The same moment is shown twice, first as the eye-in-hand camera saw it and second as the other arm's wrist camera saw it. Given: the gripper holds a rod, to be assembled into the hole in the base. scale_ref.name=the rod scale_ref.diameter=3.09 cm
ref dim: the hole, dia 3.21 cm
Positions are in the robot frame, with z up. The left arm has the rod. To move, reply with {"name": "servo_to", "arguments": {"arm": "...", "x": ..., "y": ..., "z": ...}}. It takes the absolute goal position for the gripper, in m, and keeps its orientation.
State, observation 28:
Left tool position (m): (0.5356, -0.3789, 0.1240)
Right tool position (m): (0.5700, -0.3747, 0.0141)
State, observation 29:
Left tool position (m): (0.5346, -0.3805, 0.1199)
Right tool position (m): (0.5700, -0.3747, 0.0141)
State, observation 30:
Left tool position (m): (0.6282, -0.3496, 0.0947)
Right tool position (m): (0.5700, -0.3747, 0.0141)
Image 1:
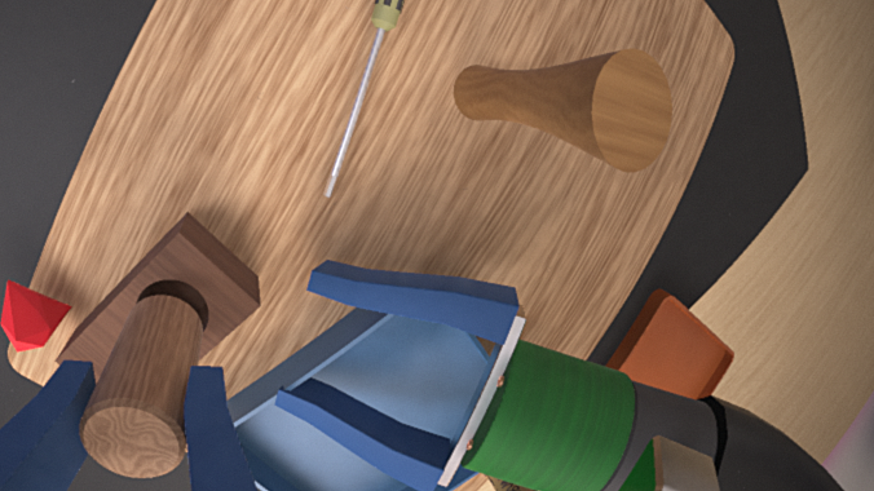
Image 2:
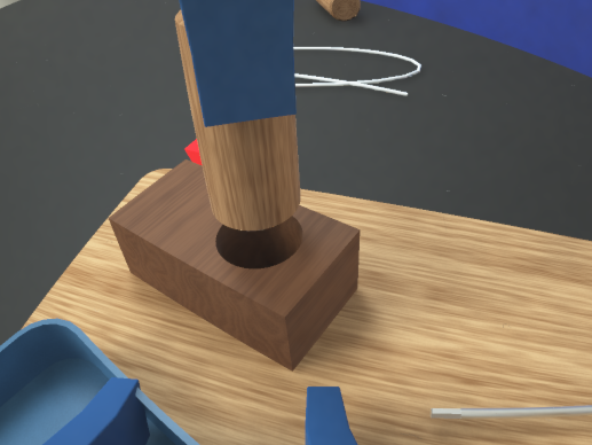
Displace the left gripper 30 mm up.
{"name": "servo_to", "arguments": {"arm": "left", "x": 0.6282, "y": -0.3496, "z": 0.1247}}
